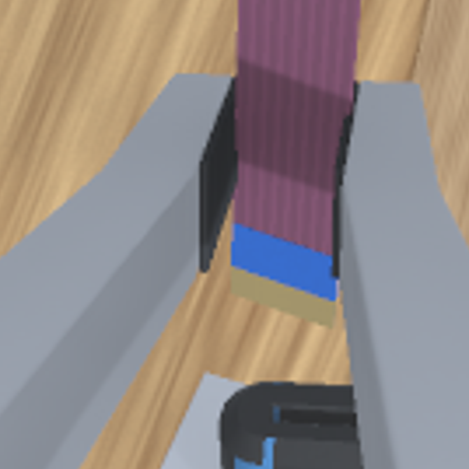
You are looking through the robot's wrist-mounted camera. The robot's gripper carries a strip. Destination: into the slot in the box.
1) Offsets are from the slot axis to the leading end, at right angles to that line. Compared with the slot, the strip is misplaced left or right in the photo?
Left
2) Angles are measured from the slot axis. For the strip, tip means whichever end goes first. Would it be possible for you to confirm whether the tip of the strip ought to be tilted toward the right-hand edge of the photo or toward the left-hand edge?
It ought to be tilted toward the right-hand edge.
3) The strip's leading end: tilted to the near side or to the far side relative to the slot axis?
far side
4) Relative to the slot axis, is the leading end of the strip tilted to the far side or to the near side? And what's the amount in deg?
3° to the far side
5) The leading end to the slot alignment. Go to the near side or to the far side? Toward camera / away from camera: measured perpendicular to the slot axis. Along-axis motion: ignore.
near side
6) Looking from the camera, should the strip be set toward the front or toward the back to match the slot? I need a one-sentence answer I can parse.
It should be set toward the front.
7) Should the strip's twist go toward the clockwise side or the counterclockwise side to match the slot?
counterclockwise
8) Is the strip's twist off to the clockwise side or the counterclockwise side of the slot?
clockwise
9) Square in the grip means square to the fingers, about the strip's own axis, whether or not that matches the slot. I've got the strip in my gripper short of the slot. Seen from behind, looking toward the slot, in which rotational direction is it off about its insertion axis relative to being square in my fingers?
Clockwise
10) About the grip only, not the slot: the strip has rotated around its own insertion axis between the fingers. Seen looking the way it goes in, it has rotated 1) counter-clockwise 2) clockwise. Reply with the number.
2
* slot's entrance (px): (333, 416)
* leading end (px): (282, 309)
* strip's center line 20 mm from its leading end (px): (289, 162)
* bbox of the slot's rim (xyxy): [272, 405, 394, 426]
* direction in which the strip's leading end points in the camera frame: [-0.03, 0.72, 0.69]
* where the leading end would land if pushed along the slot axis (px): (284, 387)
